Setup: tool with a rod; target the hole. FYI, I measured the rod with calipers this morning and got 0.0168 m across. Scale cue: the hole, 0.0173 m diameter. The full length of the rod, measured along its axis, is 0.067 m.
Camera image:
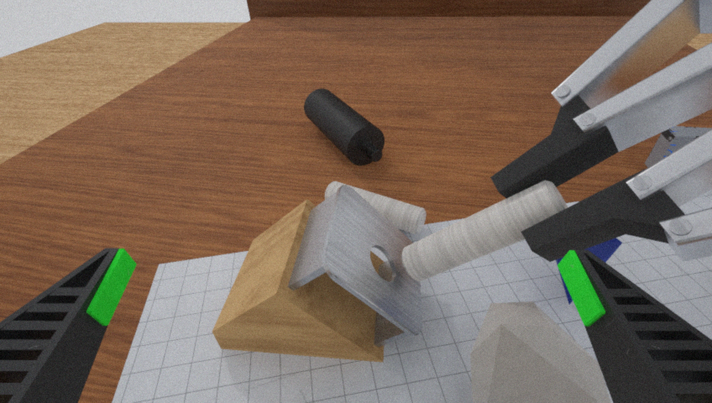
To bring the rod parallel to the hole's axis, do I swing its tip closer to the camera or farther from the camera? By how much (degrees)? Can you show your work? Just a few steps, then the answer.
If it were straight, the rod would be seen about 63° from end-on
It's seen about 62° from end-on
Its back end leans 63 - 62 = 1° closer to the camera, so its tip points farther from the camera
Answer: Closer, 1 deg
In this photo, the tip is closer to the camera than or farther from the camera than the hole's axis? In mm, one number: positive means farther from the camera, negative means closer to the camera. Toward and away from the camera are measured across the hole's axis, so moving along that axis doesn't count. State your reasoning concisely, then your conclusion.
Tip at (410, 265), hole at (383, 263)
Gap along the axis ≈ 5.1 mm
Pushed straight in, it lands at (402, 269)
Its miss has a component of 13.9 px farther from the camera
Scale that way ≈ 1.1 px/mm
Offset = 13.9 / 1.1 = 12.6 mm
Answer: 12.6
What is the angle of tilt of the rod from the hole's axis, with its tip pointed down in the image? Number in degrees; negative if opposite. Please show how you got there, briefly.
Tip at (410, 265)
50 mm back along its center line: (515, 218)
If it were straight, that would be at (513, 213)
The difference has a component of 5.7 px down in the image
At about 2.67 px/mm, that's 5.7 / 2.67 = 2.1 mm
Its back end leans asin(2.1 / 50) = 2° that way, so its tip points up in the image
Answer: -2
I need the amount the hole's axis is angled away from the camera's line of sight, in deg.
59 deg
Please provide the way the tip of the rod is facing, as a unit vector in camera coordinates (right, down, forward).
[-0.72, 0.45, 0.52]
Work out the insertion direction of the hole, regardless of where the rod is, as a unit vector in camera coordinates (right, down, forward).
[-0.71, 0.49, 0.50]
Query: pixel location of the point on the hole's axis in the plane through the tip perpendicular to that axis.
(392, 258)
